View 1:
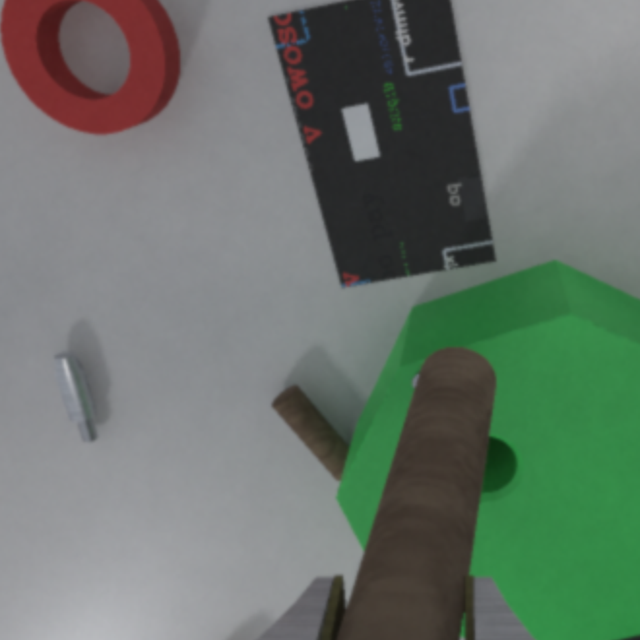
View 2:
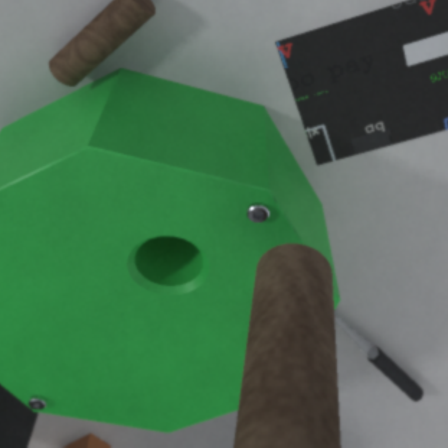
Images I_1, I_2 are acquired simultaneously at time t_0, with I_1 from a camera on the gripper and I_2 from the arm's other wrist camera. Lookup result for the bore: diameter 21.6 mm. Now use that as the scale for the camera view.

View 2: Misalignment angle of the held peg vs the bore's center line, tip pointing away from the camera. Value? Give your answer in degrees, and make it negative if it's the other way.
4
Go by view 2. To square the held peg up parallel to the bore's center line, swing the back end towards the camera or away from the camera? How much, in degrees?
Away, 4°
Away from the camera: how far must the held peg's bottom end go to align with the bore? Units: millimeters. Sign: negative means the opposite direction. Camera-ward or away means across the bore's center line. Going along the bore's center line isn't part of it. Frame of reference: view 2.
14.2
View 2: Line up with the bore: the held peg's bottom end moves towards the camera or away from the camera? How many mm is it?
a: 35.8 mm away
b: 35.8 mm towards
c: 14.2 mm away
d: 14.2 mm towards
c
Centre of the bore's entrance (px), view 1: [483, 468]
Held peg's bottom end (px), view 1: [457, 380]
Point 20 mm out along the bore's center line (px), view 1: [483, 507]
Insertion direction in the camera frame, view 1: [0.02, -0.44, 0.90]
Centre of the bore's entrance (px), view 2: [168, 266]
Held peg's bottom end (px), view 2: [294, 274]
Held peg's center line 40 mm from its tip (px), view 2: [288, 406]
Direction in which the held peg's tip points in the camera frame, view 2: [0.10, -0.42, 0.90]
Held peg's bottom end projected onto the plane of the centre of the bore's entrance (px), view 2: [289, 234]
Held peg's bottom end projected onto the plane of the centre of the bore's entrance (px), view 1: [459, 355]
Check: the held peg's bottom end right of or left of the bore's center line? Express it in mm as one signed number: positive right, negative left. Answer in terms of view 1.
-7.8
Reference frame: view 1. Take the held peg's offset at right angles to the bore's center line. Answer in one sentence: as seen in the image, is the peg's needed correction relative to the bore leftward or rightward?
Its needed correction is rightward.
